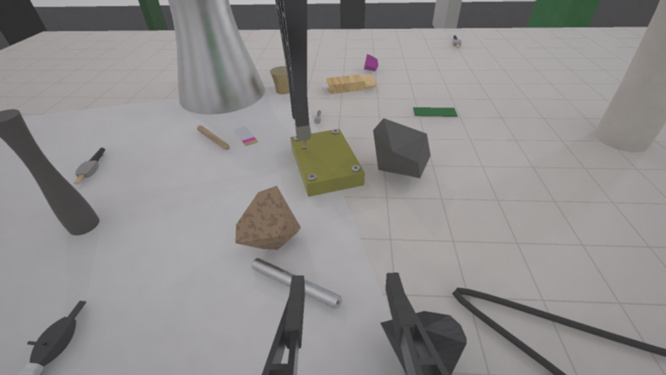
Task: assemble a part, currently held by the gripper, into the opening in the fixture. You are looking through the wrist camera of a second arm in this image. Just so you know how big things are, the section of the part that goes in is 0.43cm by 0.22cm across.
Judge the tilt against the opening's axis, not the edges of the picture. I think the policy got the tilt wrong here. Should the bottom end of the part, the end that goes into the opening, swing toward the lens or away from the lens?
toward

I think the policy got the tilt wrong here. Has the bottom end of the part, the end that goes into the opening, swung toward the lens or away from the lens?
away

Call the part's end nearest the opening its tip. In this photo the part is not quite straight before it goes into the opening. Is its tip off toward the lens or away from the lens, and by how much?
Away from the lens, 9°
